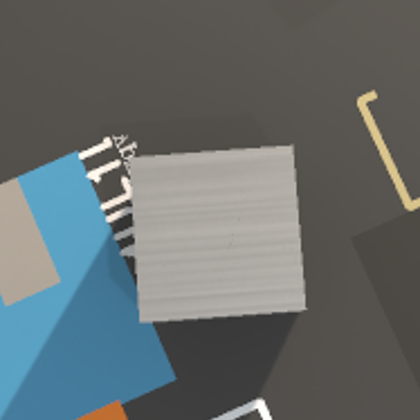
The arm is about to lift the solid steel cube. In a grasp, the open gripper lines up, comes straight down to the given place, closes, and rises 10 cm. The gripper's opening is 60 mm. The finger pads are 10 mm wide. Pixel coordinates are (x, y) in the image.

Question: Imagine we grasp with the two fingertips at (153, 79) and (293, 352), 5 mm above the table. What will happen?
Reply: It's held firmly, and lifts cleanly.
